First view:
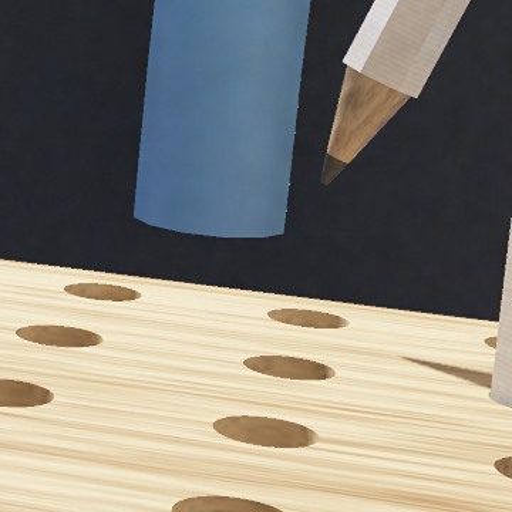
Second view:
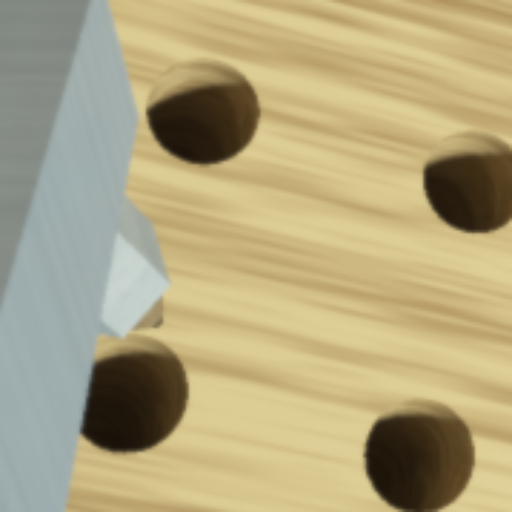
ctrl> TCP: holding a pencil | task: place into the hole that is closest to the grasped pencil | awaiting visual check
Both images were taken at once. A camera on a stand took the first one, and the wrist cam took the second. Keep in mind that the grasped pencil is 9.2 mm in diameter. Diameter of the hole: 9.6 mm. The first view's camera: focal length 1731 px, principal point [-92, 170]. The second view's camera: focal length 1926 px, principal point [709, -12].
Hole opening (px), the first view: [307, 318]
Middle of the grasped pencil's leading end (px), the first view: [323, 183]
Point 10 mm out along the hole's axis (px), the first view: [316, 235]
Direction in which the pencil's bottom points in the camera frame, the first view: [-0.42, 0.88, 0.22]
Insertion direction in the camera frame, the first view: [-0.07, 0.99, 0.15]
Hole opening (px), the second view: [128, 393]
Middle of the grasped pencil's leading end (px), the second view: [156, 321]
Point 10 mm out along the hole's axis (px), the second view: [142, 371]
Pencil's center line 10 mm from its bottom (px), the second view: [118, 287]
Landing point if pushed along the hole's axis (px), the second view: [132, 361]
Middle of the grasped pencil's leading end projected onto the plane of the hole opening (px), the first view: [309, 323]

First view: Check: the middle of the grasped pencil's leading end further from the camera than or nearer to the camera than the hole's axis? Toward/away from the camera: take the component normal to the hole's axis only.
Nearer

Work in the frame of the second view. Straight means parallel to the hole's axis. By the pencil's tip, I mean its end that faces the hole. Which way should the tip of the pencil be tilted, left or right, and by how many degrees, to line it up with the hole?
Left, 22 degrees

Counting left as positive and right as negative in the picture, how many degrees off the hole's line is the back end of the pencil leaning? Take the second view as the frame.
22°
